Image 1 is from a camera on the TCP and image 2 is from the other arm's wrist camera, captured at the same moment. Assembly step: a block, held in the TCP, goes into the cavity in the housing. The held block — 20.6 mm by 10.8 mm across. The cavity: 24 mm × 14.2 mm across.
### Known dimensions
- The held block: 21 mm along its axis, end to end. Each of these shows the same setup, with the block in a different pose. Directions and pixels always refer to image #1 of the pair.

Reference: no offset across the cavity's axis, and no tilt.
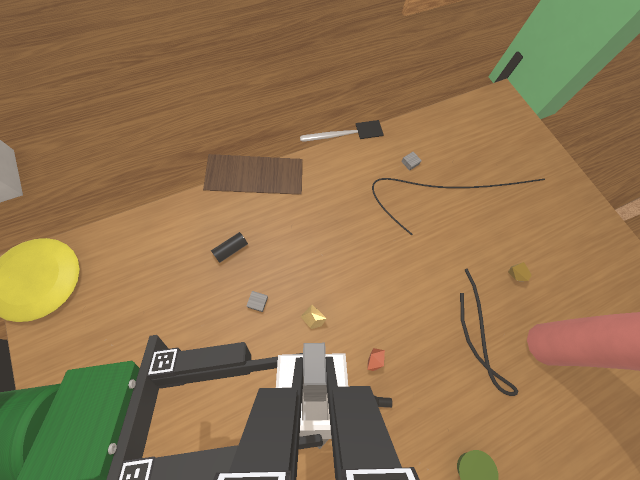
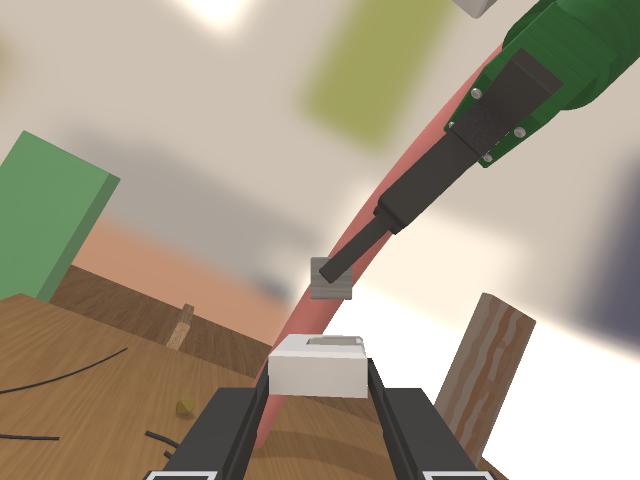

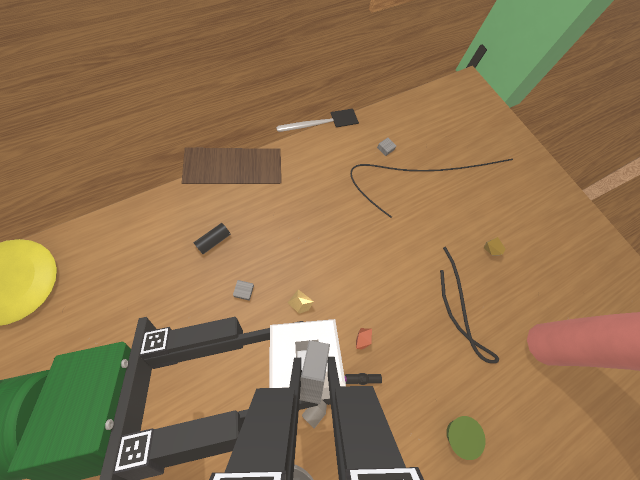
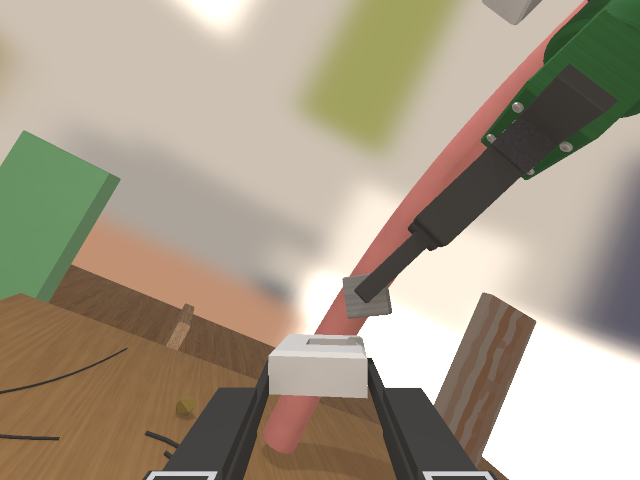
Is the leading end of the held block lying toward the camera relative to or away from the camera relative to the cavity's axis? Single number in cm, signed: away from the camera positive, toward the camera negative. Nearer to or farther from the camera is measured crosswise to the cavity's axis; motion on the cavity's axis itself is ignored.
-1.90

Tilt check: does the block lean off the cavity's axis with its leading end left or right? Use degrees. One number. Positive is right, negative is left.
-5

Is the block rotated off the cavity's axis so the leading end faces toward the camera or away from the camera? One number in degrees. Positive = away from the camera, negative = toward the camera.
-8

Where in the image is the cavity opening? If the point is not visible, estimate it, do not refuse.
(308, 359)

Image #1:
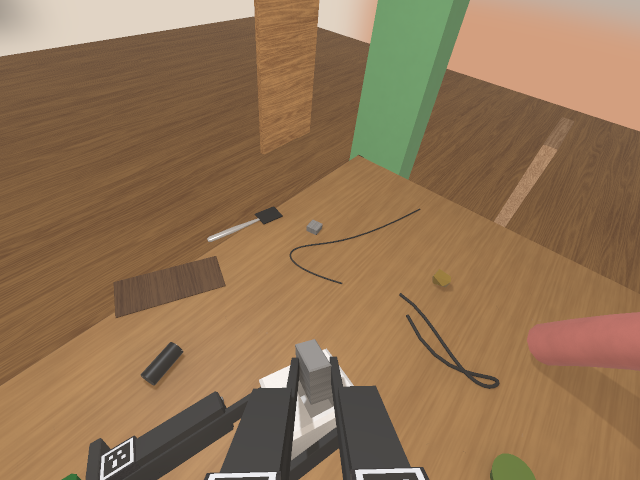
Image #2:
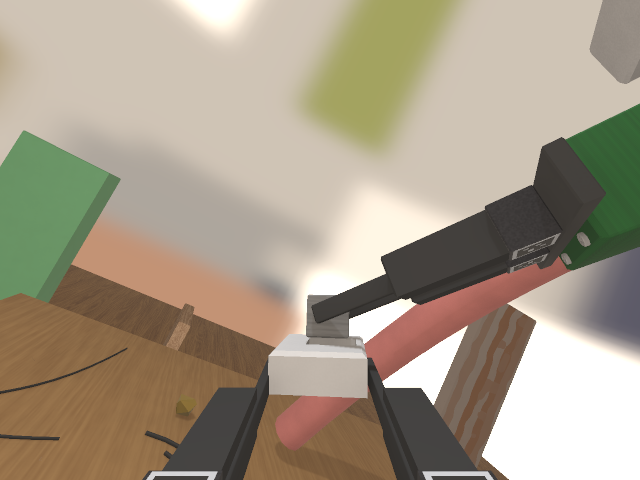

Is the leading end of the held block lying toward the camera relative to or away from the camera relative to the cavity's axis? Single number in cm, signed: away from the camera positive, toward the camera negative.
0.21

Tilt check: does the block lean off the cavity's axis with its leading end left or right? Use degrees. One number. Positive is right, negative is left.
-8

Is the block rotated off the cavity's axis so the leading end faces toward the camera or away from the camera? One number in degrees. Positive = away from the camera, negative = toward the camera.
-1

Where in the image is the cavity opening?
(314, 392)
